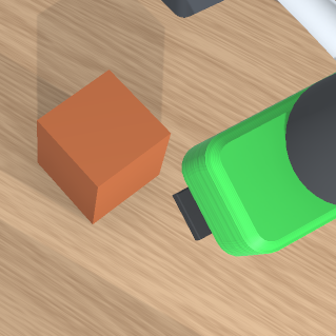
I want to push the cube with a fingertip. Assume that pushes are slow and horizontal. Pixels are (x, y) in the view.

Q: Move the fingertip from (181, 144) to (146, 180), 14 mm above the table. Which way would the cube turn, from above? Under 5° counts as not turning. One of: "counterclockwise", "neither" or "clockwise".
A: clockwise
